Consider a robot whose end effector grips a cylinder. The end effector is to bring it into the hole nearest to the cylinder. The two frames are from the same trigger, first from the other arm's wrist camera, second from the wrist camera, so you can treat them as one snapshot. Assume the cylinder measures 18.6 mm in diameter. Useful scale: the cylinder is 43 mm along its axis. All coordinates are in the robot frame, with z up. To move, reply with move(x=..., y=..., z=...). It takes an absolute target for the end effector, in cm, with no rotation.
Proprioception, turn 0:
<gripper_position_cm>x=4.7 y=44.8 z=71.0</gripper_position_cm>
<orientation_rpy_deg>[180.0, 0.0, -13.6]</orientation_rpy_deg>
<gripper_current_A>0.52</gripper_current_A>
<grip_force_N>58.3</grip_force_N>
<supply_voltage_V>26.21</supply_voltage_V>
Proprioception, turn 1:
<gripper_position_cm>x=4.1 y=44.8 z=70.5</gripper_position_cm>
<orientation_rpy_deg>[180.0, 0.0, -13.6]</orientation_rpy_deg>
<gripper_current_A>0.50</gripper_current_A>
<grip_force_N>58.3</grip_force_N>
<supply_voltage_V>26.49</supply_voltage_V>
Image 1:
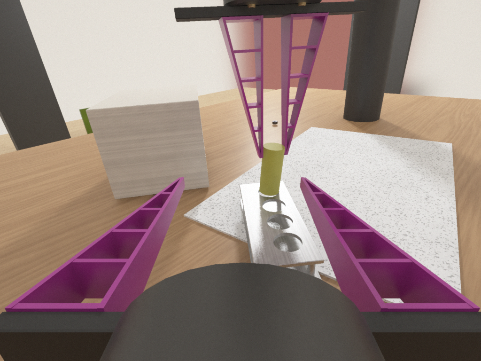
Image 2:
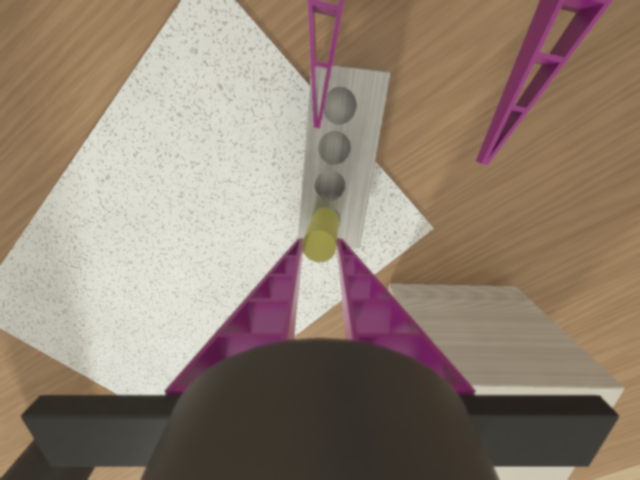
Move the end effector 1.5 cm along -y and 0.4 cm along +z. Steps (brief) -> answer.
Now at x=4.1 y=44.8 z=70.5
Move by x=0.0 y=-1.5 z=0.4
x: 4.1 + 0.0 = 4.1
y: 44.8 - 1.5 = 43.3
z: 70.5 + 0.4 = 70.9
Answer: move(x=4.1, y=43.3, z=70.9)
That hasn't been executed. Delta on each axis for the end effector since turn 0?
x=-0.6 y=0.0 z=-0.5
